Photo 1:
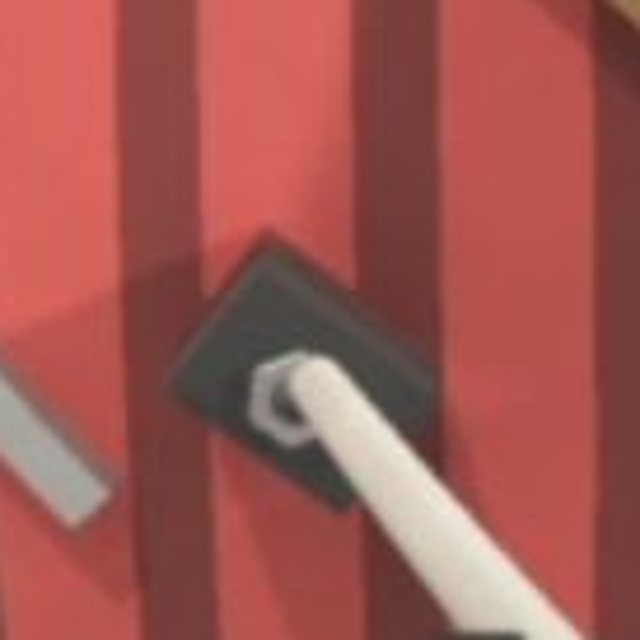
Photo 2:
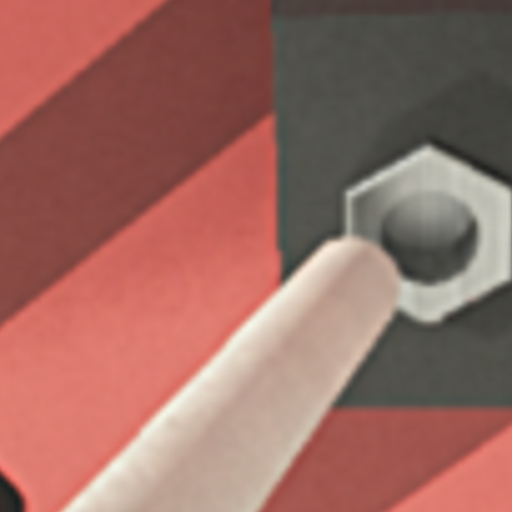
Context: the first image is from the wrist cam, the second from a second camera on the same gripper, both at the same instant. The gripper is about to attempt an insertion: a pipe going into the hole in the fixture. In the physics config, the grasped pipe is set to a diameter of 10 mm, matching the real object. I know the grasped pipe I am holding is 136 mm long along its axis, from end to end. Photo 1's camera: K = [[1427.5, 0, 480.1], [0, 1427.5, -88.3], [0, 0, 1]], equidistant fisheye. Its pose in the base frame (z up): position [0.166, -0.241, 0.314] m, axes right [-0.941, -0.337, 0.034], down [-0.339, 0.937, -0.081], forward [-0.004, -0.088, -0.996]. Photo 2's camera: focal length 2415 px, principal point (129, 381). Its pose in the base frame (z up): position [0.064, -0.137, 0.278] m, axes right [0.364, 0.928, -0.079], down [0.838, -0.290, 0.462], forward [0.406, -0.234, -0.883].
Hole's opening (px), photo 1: (295, 401)
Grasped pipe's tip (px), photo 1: (315, 383)
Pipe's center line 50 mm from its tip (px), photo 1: (387, 474)
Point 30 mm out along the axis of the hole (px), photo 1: (293, 454)
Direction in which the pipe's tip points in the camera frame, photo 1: [-0.32, 0.03, 0.95]
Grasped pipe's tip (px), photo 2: (351, 287)
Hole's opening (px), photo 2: (429, 238)
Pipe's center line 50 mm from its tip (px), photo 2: (263, 394)
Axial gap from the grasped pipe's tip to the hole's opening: 11.4 mm
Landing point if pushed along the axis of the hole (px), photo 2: (351, 250)
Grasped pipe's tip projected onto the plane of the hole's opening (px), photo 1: (316, 366)
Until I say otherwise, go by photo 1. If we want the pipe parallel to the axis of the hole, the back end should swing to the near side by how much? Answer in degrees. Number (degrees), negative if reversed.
-1
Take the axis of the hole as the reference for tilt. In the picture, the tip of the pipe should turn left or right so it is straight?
right
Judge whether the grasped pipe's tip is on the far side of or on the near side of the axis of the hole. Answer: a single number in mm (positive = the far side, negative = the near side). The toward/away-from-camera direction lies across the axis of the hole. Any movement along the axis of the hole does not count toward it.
-7.5
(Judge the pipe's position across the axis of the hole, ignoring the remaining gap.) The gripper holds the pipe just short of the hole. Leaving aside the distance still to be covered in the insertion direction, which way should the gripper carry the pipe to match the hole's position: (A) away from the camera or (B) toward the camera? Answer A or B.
A
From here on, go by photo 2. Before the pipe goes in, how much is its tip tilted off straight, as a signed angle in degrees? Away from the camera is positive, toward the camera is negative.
+10°
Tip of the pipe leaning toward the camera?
No
